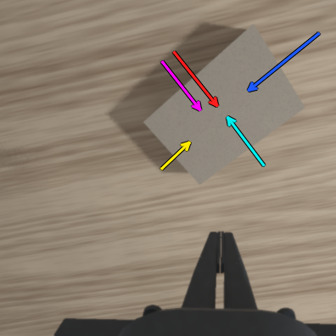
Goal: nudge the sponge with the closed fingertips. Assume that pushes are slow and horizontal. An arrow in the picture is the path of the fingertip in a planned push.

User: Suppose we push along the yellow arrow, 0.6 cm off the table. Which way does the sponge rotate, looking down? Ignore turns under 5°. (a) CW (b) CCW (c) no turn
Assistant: c
